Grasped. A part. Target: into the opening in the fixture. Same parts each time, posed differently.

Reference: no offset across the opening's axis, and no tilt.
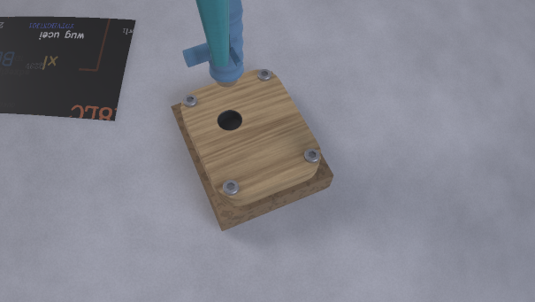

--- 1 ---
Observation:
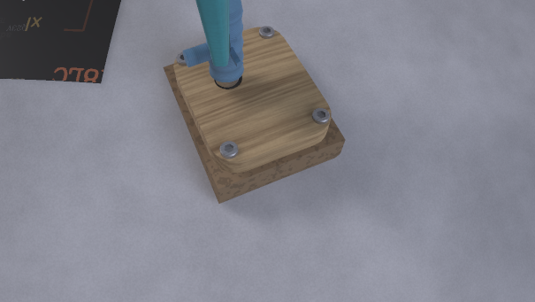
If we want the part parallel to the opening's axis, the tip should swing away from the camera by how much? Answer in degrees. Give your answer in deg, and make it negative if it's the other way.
0.0

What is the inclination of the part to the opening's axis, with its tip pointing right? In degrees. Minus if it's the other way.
0.0

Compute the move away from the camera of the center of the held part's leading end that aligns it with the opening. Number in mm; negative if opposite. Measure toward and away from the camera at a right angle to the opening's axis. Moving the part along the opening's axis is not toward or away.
2

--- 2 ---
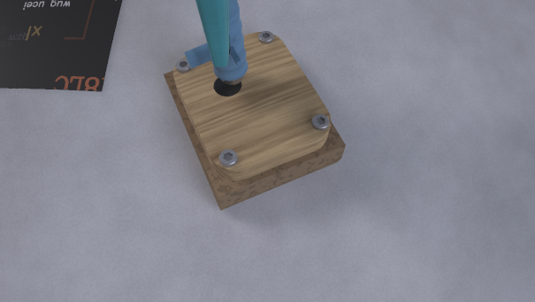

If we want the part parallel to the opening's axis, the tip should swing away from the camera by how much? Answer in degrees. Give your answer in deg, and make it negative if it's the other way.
-1.0

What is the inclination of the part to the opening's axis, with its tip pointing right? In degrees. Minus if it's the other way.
3.5

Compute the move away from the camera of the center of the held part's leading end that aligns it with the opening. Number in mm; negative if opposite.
-1

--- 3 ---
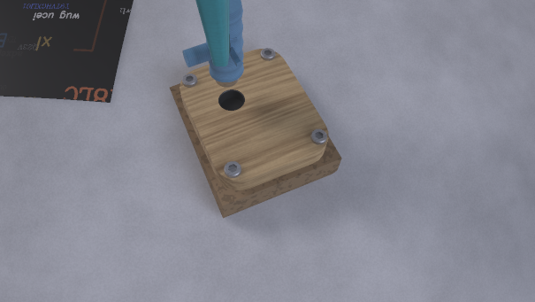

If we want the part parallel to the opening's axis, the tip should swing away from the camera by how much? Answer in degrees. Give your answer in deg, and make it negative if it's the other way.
0.0

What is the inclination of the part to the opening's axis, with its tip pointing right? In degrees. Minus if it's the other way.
0.0

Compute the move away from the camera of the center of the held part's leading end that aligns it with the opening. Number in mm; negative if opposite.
1

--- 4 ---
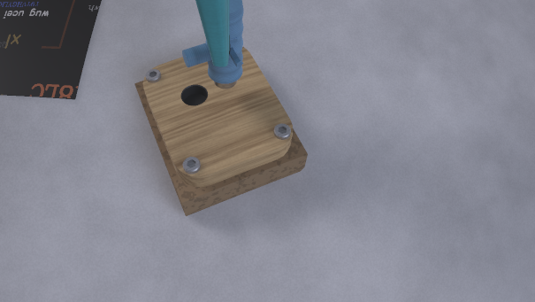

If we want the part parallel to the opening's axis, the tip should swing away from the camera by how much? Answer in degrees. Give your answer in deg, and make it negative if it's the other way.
0.8

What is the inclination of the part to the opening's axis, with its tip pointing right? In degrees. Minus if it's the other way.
-0.8

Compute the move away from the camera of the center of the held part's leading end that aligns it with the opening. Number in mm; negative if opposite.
3
